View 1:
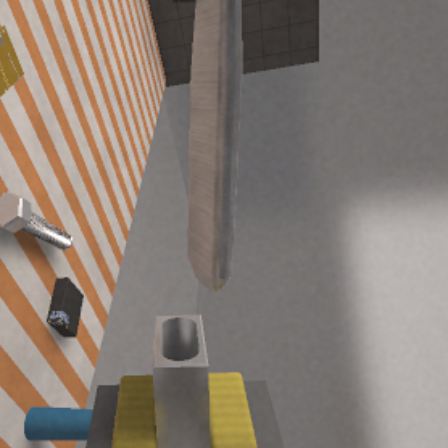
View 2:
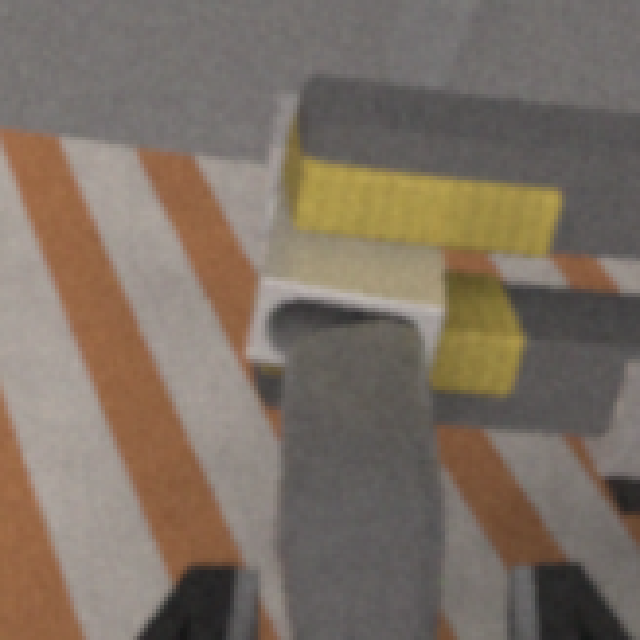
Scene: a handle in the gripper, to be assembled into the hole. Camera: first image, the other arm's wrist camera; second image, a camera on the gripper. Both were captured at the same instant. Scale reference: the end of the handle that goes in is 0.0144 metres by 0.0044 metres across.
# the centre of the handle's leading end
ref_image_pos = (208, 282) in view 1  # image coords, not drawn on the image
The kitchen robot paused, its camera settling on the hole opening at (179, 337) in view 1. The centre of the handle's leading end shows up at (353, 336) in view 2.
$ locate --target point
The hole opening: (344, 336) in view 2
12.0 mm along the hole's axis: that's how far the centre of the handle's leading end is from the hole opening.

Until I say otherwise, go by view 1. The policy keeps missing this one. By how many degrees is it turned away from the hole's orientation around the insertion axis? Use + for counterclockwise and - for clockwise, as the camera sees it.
21°
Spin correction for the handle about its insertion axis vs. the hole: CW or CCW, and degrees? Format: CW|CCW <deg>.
CW 21
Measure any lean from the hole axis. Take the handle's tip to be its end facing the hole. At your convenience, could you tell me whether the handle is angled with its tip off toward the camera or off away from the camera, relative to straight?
Away
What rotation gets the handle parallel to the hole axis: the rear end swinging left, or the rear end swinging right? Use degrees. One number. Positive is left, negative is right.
3
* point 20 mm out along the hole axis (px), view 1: (175, 246)
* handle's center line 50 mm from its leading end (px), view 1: (217, 8)
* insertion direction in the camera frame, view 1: [0.05, 0.96, 0.28]
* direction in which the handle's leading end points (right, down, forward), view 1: [0.00, 0.95, 0.30]
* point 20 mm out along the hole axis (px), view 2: (339, 424)
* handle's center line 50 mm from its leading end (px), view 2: (362, 595)
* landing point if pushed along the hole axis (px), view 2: (356, 287)
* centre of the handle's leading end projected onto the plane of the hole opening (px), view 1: (209, 336)
